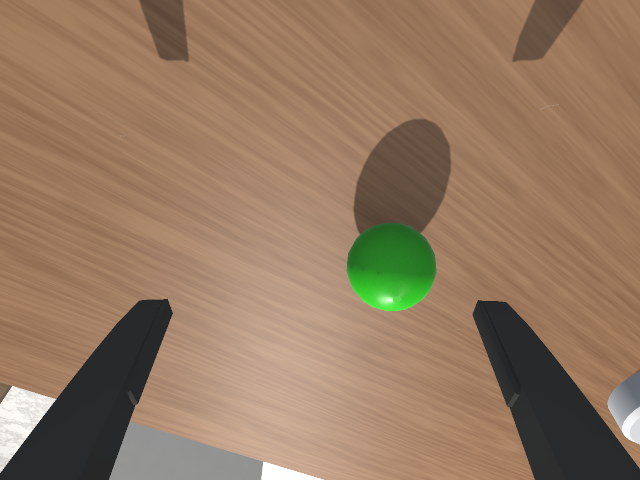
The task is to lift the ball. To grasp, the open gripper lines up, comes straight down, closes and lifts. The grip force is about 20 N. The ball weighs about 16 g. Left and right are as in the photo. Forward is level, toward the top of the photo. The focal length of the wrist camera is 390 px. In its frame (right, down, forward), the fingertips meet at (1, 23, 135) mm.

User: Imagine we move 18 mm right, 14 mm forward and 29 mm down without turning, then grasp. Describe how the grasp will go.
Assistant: The fingers miss it, and close on air.
